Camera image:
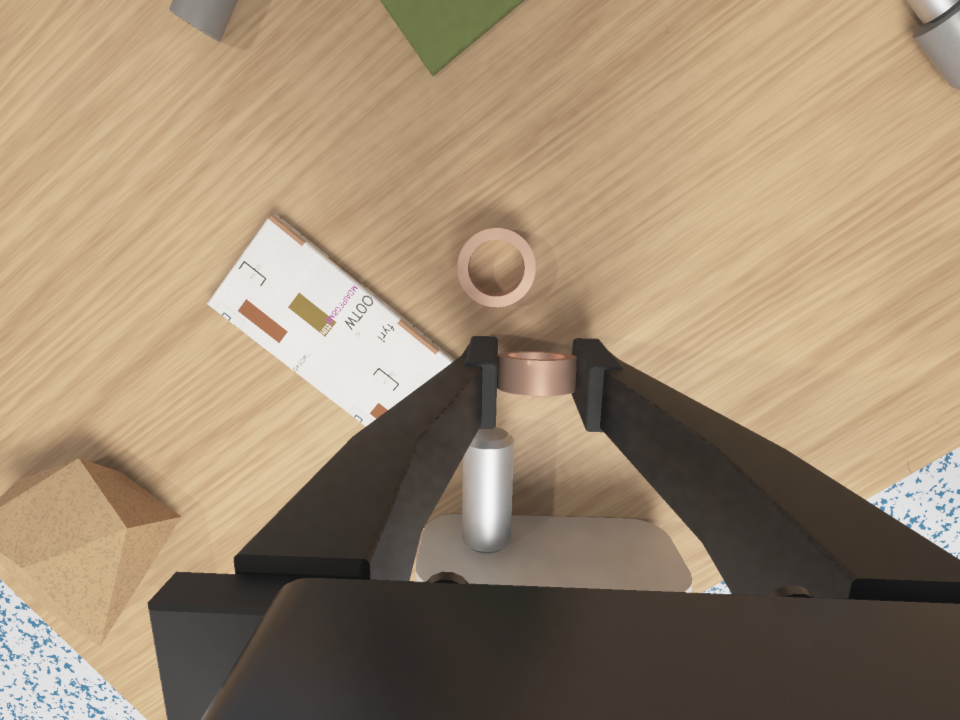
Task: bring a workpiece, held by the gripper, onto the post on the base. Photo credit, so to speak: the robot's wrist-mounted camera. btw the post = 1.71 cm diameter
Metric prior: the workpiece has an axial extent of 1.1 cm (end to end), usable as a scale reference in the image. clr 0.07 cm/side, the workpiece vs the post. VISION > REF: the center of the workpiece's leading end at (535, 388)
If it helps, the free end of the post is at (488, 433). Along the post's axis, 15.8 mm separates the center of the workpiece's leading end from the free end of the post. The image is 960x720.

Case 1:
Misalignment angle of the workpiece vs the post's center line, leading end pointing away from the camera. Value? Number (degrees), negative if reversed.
-7
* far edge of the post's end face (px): (489, 426)
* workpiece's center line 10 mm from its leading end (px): (536, 358)
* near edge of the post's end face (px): (487, 441)
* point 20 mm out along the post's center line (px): (489, 375)
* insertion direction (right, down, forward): [-0.01, 0.97, 0.23]
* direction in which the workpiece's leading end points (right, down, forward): [-0.02, 0.99, 0.12]
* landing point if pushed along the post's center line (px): (533, 434)
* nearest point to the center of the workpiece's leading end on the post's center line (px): (489, 388)
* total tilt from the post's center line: 7°
